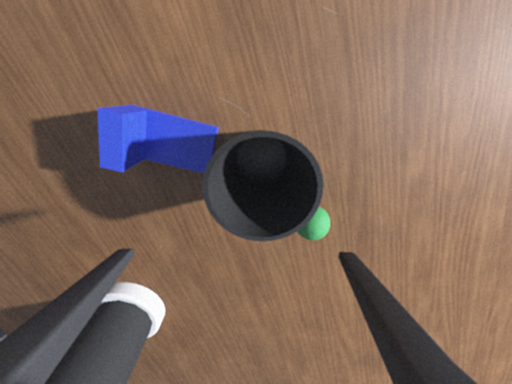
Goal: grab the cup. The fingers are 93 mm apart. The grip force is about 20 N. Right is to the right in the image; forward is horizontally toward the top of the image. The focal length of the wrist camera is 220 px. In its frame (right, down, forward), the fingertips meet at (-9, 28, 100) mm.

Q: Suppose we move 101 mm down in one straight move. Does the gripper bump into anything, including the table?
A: Yes

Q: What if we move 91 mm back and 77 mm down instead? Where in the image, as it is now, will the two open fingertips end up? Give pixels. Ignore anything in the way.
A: (198, 274) and (296, 276)

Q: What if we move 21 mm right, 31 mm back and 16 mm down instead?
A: (196, 276) and (358, 279)

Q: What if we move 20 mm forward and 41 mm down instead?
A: (162, 178) and (320, 180)

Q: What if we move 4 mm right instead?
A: (141, 251) and (346, 254)

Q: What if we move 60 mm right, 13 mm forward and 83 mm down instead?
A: (262, 168) and (383, 169)

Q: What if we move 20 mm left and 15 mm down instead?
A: (110, 232) and (289, 234)

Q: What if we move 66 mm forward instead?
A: (88, 92) and (369, 94)

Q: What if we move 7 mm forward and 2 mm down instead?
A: (132, 237) and (339, 240)
